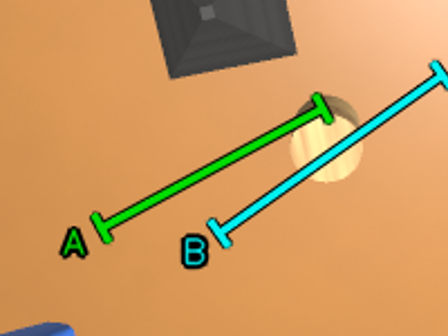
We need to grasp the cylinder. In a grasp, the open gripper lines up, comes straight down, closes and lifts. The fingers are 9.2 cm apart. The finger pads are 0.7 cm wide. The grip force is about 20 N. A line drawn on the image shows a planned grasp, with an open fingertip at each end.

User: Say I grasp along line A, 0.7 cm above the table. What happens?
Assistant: A finger hits the cylinder on the way in.
